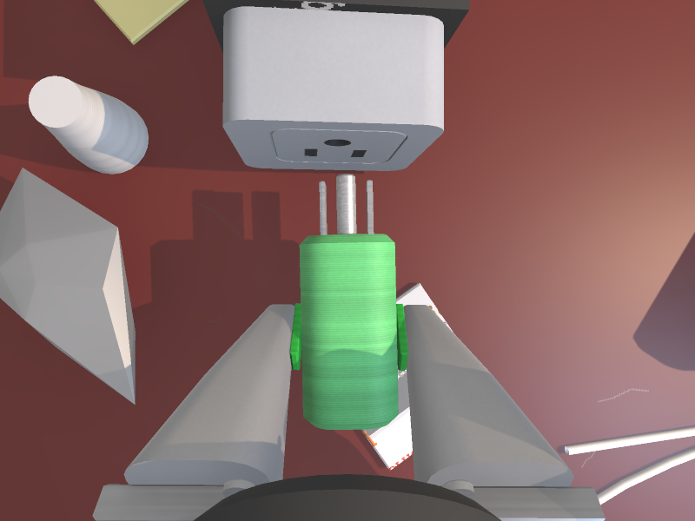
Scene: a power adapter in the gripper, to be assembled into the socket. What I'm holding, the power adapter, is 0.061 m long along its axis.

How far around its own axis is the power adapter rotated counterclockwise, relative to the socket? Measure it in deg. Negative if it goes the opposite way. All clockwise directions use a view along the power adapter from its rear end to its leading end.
5

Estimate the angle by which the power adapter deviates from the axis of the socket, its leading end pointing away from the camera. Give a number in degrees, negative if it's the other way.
-1

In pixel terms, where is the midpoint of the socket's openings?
(335, 148)

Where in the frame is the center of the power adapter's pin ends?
(345, 178)

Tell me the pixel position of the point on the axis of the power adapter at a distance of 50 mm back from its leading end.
(350, 369)

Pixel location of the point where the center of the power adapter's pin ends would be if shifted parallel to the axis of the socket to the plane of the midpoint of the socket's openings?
(345, 151)

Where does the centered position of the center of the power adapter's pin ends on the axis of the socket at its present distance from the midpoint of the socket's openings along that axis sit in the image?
(335, 176)

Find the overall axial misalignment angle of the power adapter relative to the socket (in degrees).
2 deg
